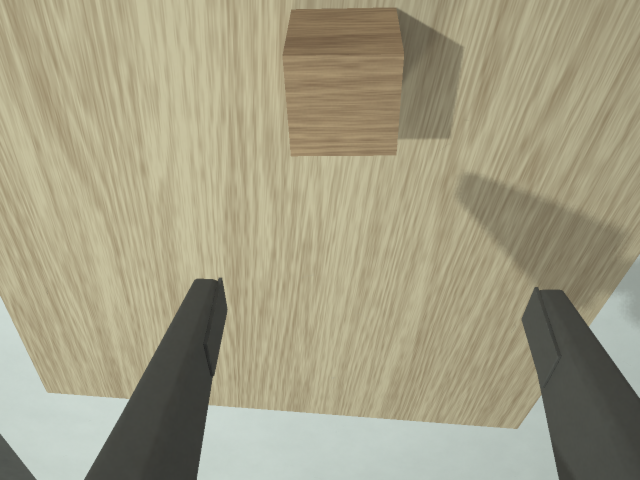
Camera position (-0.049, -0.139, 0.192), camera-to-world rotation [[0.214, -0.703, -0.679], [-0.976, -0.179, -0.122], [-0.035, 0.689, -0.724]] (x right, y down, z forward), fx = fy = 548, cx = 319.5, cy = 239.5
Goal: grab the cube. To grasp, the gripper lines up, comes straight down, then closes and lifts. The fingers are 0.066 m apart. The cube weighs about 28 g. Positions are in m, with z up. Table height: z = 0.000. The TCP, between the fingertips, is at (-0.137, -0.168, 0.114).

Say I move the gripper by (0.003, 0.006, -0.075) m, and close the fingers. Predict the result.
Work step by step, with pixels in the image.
Open fingertips: (246, 102) and (458, 107)
Their height above the table: 0.039 m
Way in: clear.
Between the pads: nothing. They close 0.003 m short of it.
Answer: The fingers miss it, and close on air.
